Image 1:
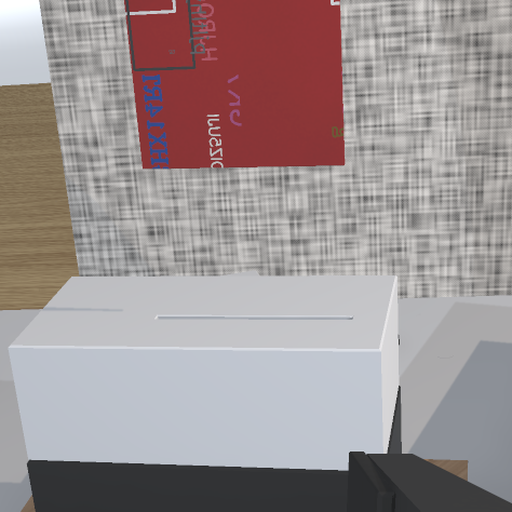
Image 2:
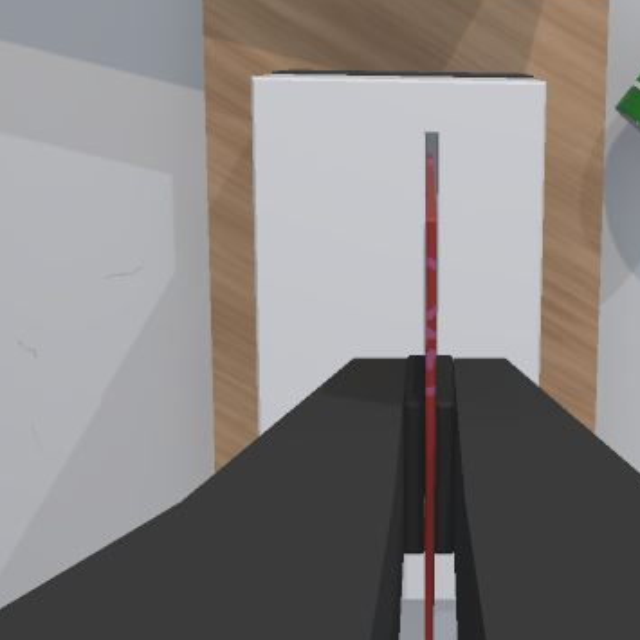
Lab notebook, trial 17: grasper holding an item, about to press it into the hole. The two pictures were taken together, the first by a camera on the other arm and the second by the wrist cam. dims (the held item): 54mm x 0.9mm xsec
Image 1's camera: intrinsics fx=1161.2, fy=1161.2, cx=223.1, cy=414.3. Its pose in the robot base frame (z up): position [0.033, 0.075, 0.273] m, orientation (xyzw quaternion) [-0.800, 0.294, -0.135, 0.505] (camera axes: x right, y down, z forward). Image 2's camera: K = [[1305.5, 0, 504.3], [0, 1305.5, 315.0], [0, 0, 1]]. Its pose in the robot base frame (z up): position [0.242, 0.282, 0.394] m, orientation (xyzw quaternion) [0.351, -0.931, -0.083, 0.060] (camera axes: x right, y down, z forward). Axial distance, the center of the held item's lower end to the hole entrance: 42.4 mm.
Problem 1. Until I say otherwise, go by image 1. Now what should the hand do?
It's lined up and straight, so push it straight in.
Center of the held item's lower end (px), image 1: [242, 167]
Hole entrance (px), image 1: [252, 317]
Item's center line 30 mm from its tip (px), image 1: [233, 49]
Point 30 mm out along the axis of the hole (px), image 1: [244, 213]
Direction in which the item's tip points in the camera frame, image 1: [0.08, 0.89, 0.46]
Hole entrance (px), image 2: [430, 281]
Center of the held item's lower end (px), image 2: [428, 325]
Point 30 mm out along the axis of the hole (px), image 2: [430, 311]
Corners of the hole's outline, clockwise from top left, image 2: [425, 134], [438, 134], [435, 422], [423, 422]
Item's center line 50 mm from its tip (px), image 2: [429, 408]
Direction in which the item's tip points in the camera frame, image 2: [-0.06, -0.19, 0.98]
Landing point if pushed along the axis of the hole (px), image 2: [429, 280]
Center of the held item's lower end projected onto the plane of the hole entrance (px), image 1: [253, 317]
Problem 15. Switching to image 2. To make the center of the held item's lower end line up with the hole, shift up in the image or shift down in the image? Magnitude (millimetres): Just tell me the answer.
Down, 0.2 mm
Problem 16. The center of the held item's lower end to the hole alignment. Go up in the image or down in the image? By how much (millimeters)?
Down, 0.2 mm
